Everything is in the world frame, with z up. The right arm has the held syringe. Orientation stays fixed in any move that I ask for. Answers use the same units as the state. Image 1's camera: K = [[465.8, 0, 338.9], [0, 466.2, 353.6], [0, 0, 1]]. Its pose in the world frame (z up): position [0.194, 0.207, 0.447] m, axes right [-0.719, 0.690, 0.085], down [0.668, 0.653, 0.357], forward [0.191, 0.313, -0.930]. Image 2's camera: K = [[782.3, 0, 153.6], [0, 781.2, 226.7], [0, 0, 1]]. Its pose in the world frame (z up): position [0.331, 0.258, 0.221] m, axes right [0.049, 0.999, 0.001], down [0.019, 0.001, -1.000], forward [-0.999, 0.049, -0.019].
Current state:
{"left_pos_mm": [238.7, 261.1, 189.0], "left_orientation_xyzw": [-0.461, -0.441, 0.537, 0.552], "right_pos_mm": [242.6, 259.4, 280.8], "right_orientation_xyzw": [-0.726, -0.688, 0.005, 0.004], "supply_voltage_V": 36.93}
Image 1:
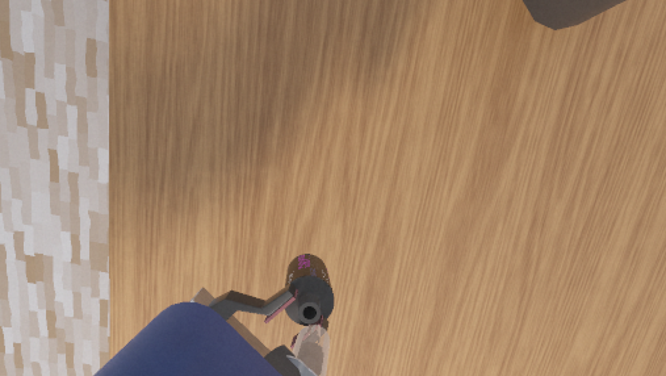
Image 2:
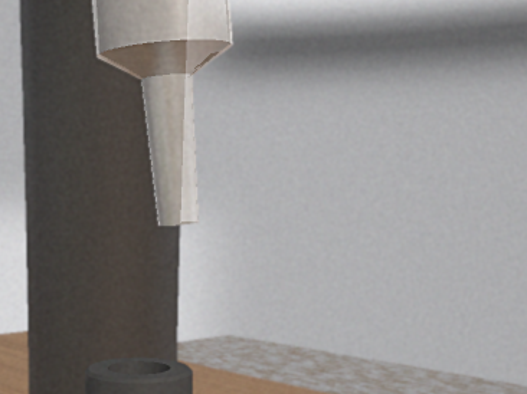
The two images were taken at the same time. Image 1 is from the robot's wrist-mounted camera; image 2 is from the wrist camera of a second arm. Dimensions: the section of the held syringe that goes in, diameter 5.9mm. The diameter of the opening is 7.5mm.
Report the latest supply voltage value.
36.93 V

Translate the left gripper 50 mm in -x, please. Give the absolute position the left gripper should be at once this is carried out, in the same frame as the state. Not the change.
[188.7, 261.1, 189.0]

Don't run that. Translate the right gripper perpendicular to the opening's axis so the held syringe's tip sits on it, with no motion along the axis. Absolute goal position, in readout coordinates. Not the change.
[242.4, 254.8, 280.8]
